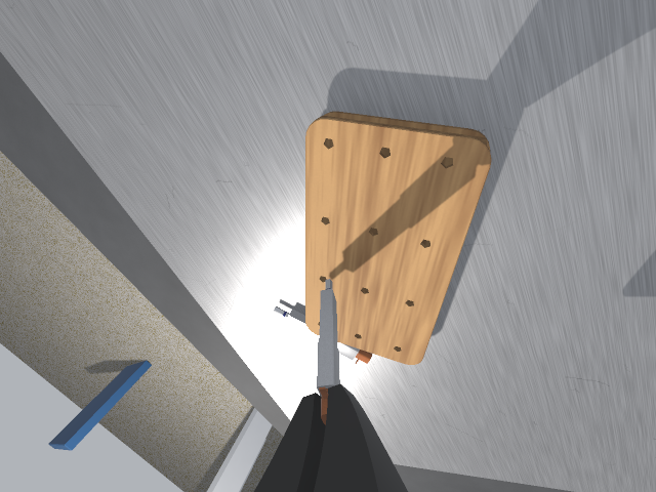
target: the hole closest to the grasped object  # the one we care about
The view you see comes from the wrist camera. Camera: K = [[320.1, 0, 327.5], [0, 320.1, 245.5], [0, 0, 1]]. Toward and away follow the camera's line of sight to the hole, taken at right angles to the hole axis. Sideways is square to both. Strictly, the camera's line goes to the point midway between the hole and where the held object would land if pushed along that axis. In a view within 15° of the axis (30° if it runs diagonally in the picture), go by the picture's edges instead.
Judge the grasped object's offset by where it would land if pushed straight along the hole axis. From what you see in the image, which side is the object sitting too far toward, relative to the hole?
The right

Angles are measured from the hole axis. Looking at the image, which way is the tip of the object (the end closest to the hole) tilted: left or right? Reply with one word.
left

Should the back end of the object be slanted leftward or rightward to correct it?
It should be slanted leftward.

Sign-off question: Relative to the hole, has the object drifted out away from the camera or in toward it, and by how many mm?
In toward the camera, 3 mm

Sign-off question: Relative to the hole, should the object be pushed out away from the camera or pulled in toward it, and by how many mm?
Out away from the camera, 3 mm
